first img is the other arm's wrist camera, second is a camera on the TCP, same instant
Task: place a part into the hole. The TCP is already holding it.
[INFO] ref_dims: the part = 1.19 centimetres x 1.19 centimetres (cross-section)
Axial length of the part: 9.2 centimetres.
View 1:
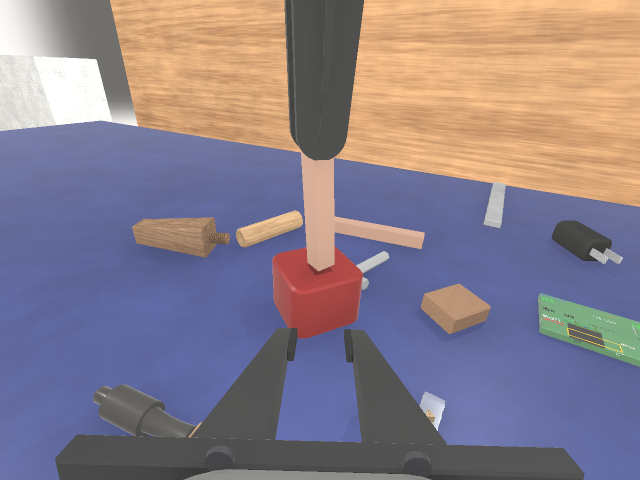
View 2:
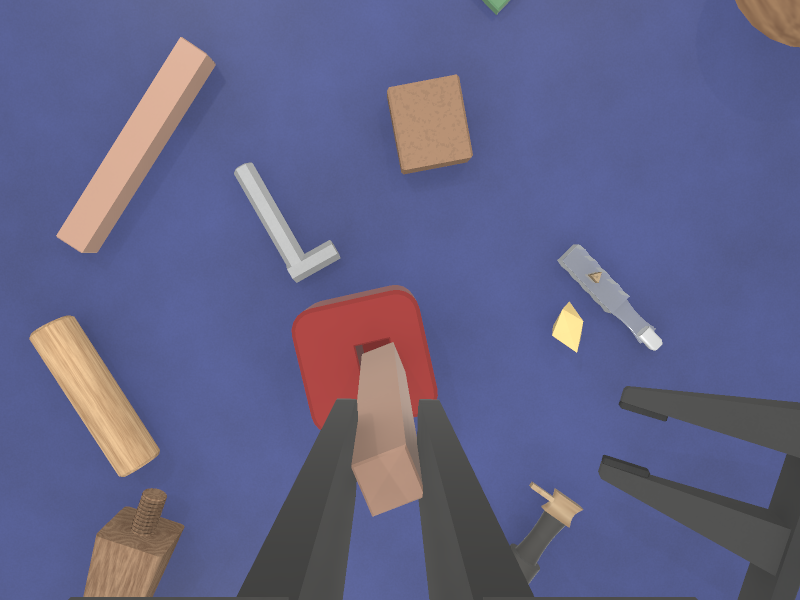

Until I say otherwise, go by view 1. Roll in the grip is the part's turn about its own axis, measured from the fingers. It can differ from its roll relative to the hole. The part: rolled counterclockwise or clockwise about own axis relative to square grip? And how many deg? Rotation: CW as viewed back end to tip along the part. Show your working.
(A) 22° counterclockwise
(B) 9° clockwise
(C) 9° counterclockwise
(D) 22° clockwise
Across its tip, its midline runs from (313, 267) to (328, 260)
Square in the fingers, that would run from (312, 265) to (329, 262)
So it's rolled about 22° counterclockwise
Final answer: A
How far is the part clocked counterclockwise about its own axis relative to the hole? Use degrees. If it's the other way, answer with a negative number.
9
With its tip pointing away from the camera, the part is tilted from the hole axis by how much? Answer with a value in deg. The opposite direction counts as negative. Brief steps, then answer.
If it were straight, the part would be seen about 58° from end-on
It's seen about 55° from end-on
Its back end leans 58 - 55 = 3° towards the camera, so its tip points away from the camera
Final answer: 3
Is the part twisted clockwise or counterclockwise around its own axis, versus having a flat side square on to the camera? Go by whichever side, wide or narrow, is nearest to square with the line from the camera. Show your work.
Across its tip, its midline runs from (313, 267) to (328, 260)
Square to the camera, that would run from (312, 264) to (330, 263)
So it's rolled about 34° counterclockwise
Final answer: Counterclockwise
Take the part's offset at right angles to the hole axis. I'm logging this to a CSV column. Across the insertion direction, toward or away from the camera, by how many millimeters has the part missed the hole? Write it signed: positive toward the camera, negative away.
3.0
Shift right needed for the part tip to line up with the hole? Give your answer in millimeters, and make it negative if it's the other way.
-0.3
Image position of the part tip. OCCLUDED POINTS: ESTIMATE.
(321, 263)
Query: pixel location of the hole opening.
(320, 267)
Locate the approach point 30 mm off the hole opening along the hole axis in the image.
(322, 224)
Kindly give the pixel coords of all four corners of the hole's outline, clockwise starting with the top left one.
(307, 264), (324, 260), (333, 270), (315, 274)
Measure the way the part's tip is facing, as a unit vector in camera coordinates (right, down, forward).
[0.03, 0.86, 0.50]
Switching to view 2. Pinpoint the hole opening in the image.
(375, 359)
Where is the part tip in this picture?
(383, 362)
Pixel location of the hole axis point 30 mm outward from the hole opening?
(373, 376)
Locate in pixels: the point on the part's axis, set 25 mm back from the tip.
(384, 383)
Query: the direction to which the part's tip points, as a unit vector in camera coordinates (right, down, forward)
[-0.04, -0.15, 0.99]
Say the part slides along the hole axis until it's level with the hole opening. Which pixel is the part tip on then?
(383, 360)
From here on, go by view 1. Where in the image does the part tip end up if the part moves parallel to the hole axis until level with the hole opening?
(320, 269)
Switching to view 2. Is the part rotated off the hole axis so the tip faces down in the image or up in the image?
Up
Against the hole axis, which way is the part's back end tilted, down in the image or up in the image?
Down
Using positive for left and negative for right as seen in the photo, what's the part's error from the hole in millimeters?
-2.9 mm
